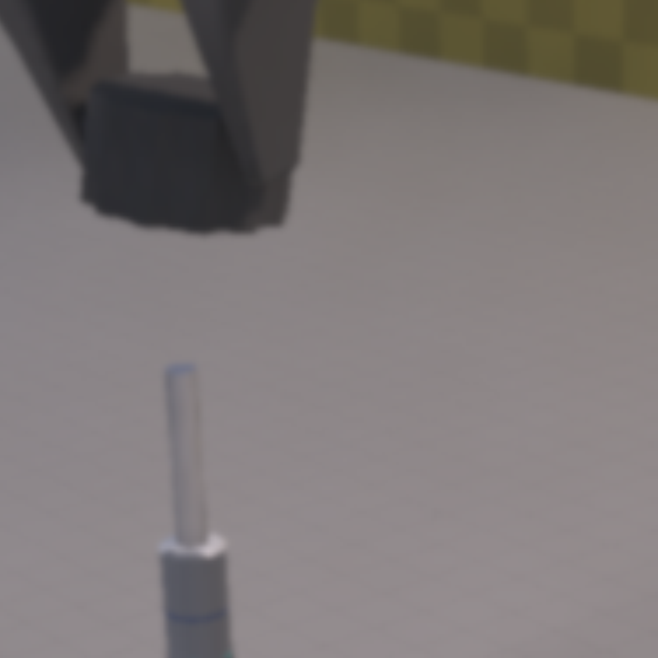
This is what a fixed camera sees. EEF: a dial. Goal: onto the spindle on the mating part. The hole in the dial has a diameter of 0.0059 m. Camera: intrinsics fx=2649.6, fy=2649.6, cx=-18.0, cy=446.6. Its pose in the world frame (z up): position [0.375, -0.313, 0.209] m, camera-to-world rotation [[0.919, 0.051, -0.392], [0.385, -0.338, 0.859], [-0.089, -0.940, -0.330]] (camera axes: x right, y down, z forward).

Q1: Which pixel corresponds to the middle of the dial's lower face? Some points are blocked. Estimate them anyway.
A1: x=183, y=206
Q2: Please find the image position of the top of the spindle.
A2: x=180, y=368
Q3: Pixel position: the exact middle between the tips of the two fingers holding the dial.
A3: x=188, y=172
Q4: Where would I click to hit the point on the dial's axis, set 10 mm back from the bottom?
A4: x=189, y=148
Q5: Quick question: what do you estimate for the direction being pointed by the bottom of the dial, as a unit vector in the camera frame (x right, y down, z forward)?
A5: [-0.08, 0.94, 0.34]
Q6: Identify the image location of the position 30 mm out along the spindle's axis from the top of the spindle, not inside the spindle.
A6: x=168, y=199
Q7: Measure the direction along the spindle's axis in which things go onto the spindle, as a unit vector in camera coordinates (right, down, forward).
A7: [0.09, 0.94, 0.33]
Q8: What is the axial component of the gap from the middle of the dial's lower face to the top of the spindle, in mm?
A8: 30
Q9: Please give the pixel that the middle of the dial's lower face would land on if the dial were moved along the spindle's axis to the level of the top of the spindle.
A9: x=194, y=375
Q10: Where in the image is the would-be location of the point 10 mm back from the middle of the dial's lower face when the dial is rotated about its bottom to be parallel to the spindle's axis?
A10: x=179, y=148
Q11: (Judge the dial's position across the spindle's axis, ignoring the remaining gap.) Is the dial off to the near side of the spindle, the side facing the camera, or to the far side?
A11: near
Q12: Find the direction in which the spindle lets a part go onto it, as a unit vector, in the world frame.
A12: [0.00, 0.00, -1.00]
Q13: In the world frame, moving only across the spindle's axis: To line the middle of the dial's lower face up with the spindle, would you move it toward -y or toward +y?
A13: +y
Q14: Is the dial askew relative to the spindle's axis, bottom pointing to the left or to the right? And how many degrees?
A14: 9 degrees left
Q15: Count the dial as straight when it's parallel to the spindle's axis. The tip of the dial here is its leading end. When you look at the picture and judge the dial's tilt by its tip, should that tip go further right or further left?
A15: The tip should go further right.
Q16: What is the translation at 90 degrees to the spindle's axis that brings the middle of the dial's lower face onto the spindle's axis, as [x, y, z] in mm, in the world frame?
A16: [-3.7, 3.3, 0.0]
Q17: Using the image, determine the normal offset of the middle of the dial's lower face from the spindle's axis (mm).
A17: 5
